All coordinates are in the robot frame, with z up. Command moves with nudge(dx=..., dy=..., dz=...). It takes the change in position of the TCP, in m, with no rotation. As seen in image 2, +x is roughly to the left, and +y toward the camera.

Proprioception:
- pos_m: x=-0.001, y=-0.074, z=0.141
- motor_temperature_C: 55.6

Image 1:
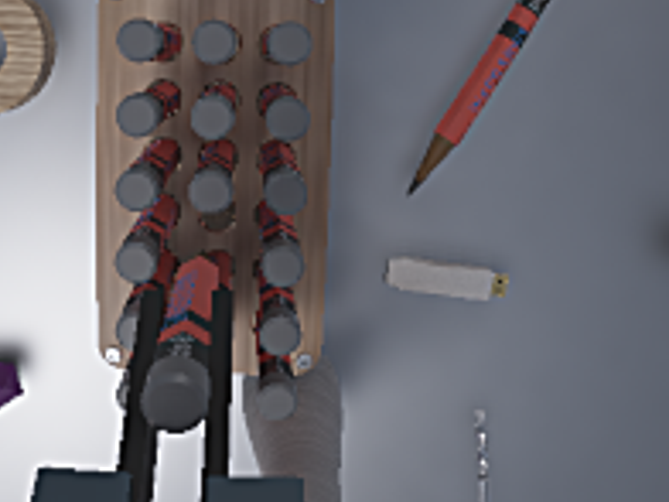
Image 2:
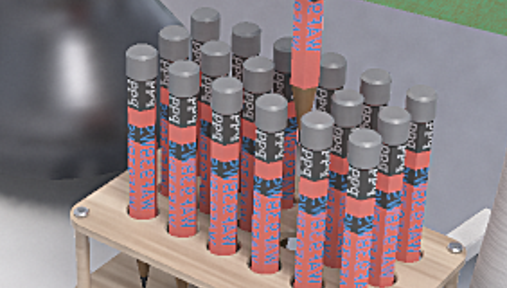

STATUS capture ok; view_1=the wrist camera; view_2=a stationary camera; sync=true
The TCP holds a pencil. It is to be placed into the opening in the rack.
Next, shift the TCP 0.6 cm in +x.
nudge(dx=0.006, dy=0.000, dz=0.000)
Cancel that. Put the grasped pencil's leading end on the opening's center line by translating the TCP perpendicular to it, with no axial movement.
nudge(dx=0.000, dy=-0.003, dz=0.000)
